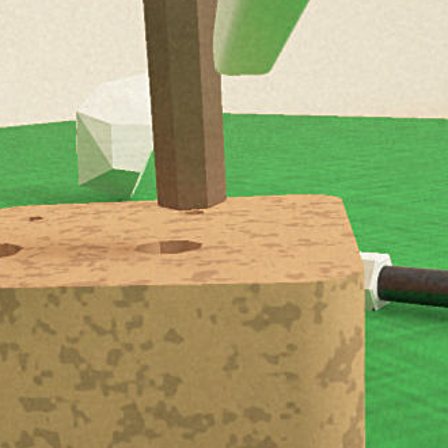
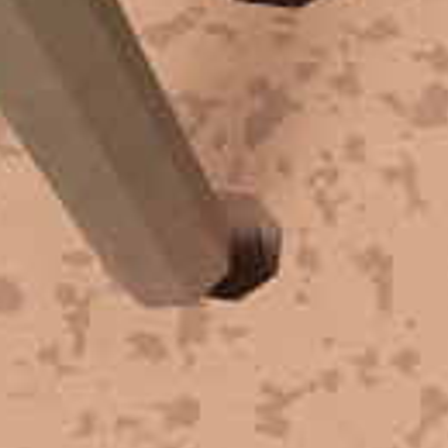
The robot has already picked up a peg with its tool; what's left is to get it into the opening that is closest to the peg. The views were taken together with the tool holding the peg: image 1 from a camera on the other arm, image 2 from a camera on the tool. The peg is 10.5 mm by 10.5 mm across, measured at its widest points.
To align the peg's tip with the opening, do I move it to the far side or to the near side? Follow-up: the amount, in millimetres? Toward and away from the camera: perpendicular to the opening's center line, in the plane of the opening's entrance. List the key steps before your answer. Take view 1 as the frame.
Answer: View 1: bottom at (191, 200), opening at (168, 247)
View 2: bottom at (172, 252), opening at (223, 244)
Let g be the gap along the axis, d the offset away from view 1's camera, and s the offset to the right in view 1
s ≈ 4.0 mm
In view 1 it looks 7.0 mm out along the axis: 0.98 g + 0.2 d = 7.0
In view 2 it looks -4.6 mm across the axis (right is positive): 0.98 d - 0.2 s = -4.6
Solving: g = 7.9 mm, d = -3.9 mm
=> 3.9 mm to the far side
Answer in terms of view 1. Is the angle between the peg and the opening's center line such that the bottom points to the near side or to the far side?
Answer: far side
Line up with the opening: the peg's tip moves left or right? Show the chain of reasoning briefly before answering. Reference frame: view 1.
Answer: Bottom at (191, 200), opening at (168, 247)
Gap along the axis ≈ 7.9 mm
Pushed straight in, it lands at (193, 250)
Its miss has a component of 25.0 px right
Scale that way ≈ 6.25 px/mm
Offset = 25.0 / 6.25 = 4.0 mm
=> left
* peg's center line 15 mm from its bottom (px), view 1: (185, 105)
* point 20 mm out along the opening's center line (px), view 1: (161, 123)
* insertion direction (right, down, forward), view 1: [0.08, 0.97, 0.23]
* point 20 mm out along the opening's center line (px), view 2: (208, 156)
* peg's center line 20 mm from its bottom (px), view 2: (116, 158)
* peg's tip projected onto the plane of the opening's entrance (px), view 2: (179, 284)
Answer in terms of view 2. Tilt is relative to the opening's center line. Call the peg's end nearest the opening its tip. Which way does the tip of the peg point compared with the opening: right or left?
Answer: Right
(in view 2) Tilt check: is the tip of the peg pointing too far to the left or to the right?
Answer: right
